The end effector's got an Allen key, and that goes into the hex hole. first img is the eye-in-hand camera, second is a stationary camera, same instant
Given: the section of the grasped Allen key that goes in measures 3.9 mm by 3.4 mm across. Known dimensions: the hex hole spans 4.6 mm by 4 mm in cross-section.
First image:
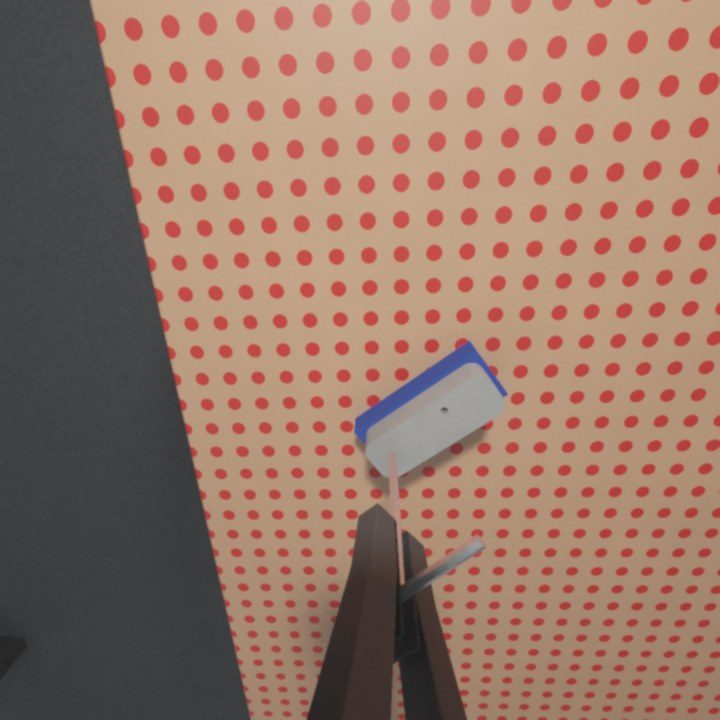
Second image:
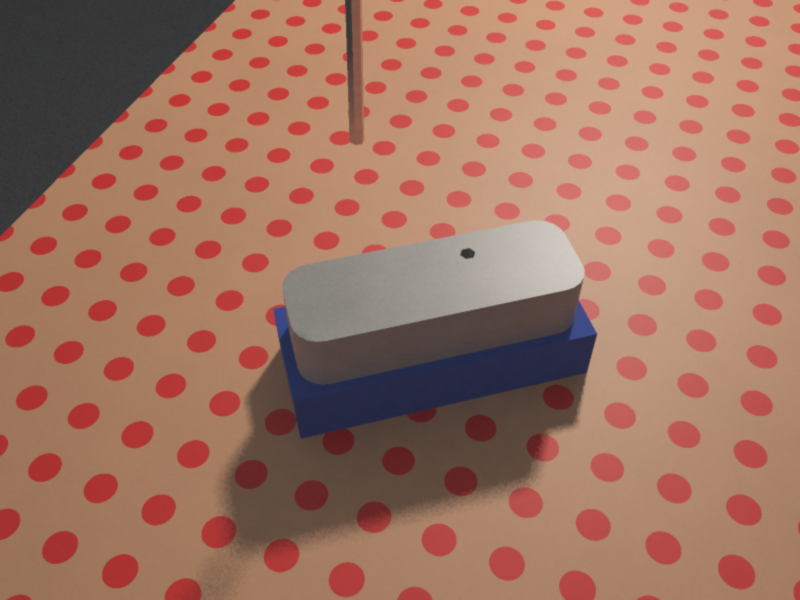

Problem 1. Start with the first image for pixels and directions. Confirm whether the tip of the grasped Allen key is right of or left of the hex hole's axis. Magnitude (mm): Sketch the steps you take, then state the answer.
Tip at (392, 456), hex hole at (444, 410)
Gap along the axis ≈ 35.2 mm
Pushed straight in, it lands at (390, 420)
Its miss has a component of 55.1 px left
Scale that way ≈ 1.82 px/mm
Offset = 55.1 / 1.82 = 30.3 mm
Final answer: Left, 30.3 mm

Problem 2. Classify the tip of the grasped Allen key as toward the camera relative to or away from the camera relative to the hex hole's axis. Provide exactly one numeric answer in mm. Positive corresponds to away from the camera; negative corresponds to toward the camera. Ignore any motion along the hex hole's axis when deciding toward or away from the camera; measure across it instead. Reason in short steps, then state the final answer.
The first image: tip at (392, 456), hex hole at (444, 410)
The second image: tip at (356, 141), hex hole at (467, 253)
Let g be the gap along the axis, d the offset away from the first image's camera, and s the offset to the right in the first image
s ≈ -30.3 mm
In the first image it looks 13.4 mm out along the axis: 0.48 g + 0.87 d + 0.12 s = 13.4
In the second image it looks 26.5 mm out along the axis: 0.71 g - 0.71 d - 0.05 s = 26.5
Solving: g = 35.3 mm, d = 0.1 mm
Final answer: 0.1
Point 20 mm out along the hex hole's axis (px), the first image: (450, 429)
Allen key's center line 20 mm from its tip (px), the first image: (393, 478)
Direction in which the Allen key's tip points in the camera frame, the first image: [0.06, -0.28, 0.96]
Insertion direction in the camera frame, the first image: [0.04, -0.37, 0.93]
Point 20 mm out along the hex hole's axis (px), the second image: (471, 200)
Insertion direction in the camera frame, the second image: [0.01, 0.66, 0.75]
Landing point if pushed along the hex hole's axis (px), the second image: (362, 240)
